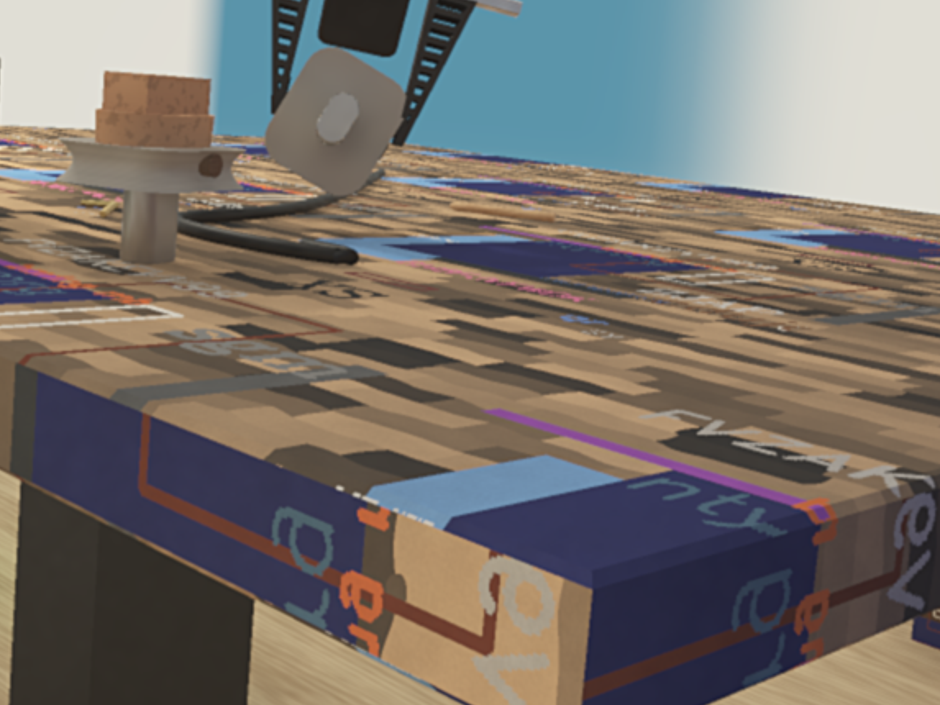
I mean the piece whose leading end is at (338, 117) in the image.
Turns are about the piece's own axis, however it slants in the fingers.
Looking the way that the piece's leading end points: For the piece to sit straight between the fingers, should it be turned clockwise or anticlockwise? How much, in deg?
17.1 degrees clockwise
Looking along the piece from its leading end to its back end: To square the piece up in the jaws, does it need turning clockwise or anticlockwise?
Anticlockwise
